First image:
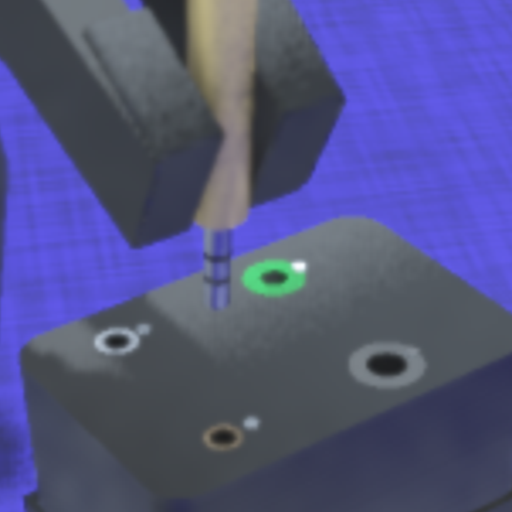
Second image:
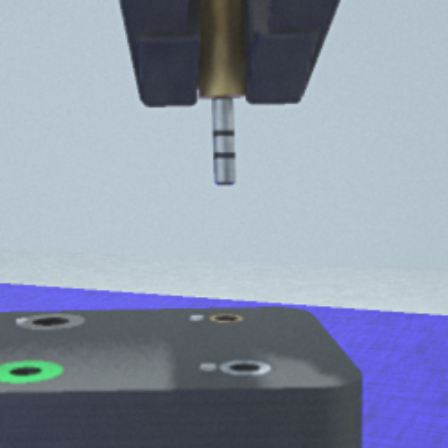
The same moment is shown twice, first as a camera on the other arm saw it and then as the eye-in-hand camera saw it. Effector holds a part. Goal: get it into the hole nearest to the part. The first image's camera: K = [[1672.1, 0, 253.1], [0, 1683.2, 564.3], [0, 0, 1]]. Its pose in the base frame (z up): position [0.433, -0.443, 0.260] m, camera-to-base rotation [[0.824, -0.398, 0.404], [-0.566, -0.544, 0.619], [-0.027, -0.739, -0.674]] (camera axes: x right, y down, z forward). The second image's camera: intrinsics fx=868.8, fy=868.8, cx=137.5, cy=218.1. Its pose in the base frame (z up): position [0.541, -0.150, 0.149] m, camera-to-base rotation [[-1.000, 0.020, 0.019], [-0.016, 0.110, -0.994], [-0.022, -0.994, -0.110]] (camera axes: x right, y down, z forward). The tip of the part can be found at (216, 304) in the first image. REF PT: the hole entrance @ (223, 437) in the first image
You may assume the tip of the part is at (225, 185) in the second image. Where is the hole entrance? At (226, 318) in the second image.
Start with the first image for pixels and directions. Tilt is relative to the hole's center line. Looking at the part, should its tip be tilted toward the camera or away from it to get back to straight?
toward
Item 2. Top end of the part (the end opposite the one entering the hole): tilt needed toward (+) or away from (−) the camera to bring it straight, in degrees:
-4°
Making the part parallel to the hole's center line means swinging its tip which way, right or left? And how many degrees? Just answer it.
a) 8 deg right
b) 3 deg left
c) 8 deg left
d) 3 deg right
d
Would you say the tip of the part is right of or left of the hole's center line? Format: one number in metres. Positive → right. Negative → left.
0.0000
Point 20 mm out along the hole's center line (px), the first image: (217, 315)
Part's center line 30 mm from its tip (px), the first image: (220, 95)
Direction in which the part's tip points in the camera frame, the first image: [-0.03, 0.70, 0.72]
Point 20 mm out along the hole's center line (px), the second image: (224, 195)
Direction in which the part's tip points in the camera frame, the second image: [0.03, 1.00, 0.03]
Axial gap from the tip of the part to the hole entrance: 0.0217 m
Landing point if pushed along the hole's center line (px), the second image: (226, 318)
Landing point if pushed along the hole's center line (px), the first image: (223, 437)
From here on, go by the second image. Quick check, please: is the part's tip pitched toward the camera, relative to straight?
Yes
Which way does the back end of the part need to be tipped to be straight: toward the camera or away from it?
The back end needs to be tipped toward the camera.
